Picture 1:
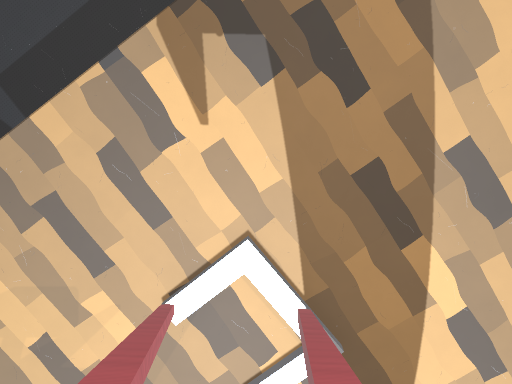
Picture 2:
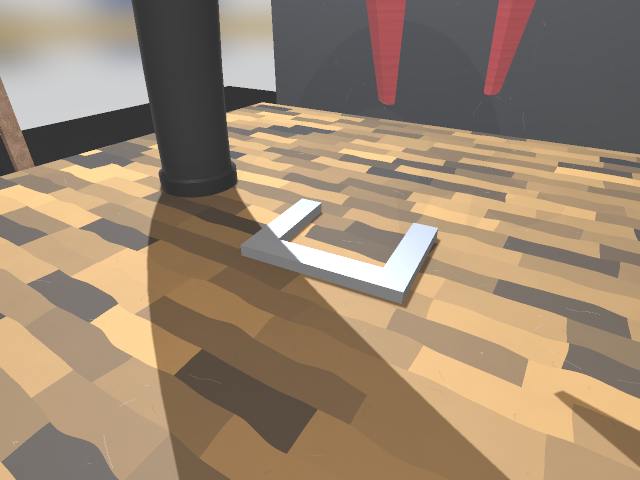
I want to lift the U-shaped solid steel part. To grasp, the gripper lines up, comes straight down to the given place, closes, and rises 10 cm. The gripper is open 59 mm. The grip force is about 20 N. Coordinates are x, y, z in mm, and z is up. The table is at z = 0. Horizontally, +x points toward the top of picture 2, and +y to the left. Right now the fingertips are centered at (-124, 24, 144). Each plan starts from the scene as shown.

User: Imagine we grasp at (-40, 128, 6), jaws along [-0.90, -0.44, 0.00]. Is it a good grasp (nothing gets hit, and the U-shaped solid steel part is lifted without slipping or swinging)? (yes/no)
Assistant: no

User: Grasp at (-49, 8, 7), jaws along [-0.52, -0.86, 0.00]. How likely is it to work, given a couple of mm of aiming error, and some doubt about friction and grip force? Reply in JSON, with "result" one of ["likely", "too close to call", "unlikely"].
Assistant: {"result": "too close to call"}
